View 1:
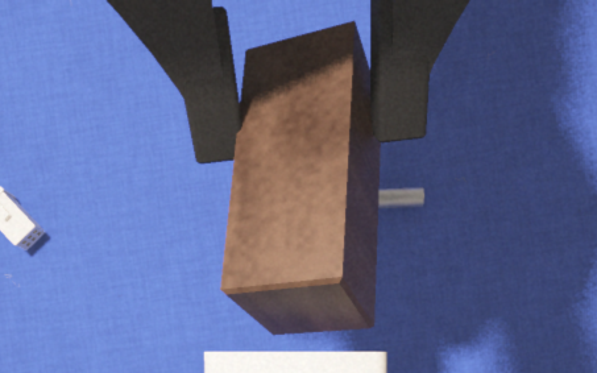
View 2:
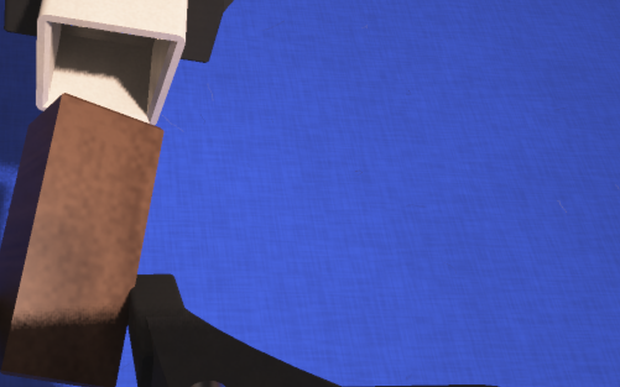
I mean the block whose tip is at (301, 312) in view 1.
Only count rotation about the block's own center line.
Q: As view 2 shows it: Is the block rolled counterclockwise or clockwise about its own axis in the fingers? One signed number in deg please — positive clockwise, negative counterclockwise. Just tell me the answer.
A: 22

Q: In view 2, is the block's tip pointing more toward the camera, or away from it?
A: away

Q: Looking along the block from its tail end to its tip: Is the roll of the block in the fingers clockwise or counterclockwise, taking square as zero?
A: clockwise

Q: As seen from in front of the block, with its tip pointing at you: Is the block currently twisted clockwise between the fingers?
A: no

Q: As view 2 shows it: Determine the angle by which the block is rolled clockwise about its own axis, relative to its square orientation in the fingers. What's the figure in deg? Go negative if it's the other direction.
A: 22
